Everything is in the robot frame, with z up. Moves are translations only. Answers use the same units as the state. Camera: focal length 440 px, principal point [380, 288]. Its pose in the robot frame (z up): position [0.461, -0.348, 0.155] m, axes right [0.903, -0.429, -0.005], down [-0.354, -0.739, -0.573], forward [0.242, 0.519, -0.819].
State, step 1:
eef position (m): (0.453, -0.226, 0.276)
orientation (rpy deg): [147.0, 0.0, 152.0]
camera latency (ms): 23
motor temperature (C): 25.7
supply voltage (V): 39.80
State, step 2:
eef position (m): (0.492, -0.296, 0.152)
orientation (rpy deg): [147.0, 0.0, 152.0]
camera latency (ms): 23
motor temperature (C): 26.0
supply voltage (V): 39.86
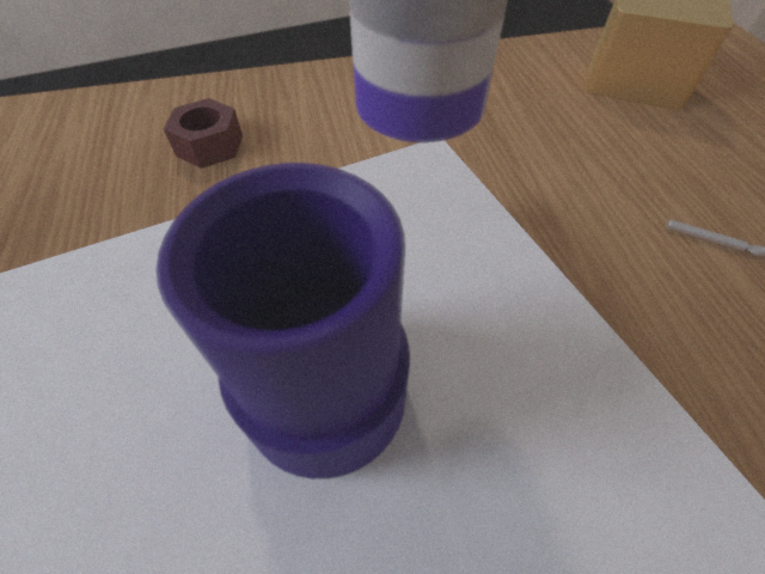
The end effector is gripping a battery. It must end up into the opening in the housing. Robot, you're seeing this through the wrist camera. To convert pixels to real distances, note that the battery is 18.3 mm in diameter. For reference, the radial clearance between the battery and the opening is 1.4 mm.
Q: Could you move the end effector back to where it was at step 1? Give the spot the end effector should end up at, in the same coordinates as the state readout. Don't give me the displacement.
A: (0.453, -0.226, 0.276)
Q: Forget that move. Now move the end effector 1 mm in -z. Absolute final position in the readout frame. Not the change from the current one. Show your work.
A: Now at (0.492, -0.296, 0.152)
Move by (0.000, 0.000, -0.001)
x: 0.492 + 0.000 = 0.492
y: -0.296 + 0.000 = -0.296
z: 0.152 - 0.001 = 0.151
Final answer: (0.492, -0.296, 0.151)
